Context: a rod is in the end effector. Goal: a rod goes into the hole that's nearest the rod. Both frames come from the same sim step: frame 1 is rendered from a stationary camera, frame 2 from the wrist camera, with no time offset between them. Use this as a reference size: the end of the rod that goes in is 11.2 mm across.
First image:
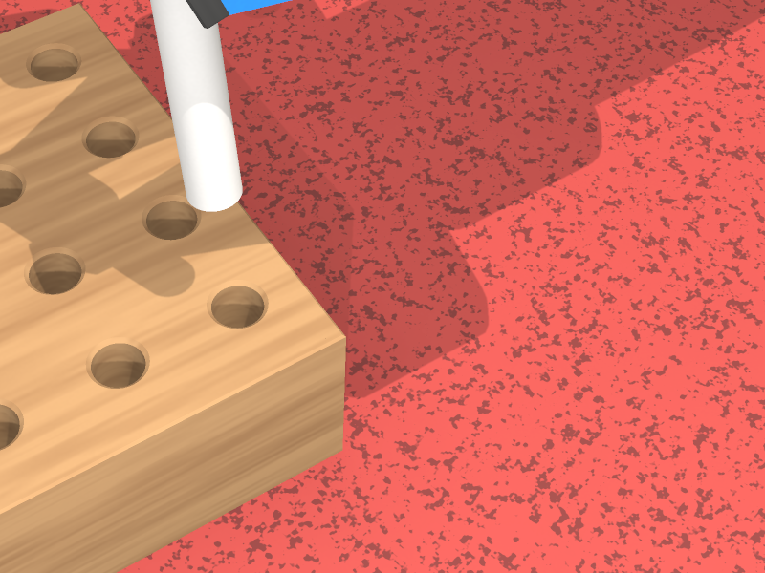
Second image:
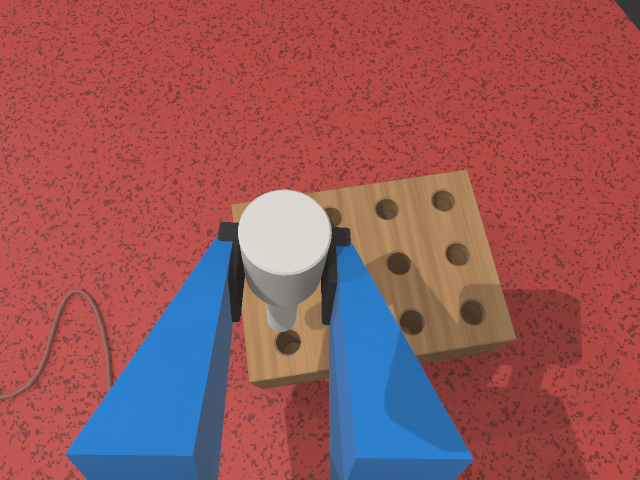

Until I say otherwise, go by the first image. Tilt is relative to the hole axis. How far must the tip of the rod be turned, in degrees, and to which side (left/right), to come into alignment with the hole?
4 degrees, left

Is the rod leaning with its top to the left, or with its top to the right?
Top to the left

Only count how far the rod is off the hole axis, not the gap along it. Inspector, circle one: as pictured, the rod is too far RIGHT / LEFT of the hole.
Left

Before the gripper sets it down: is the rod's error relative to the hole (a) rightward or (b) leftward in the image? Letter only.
b

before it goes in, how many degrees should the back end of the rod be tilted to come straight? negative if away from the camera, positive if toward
+5°

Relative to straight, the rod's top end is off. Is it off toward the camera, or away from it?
away

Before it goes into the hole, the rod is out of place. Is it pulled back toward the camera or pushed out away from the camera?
Pulled back

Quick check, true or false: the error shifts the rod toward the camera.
True
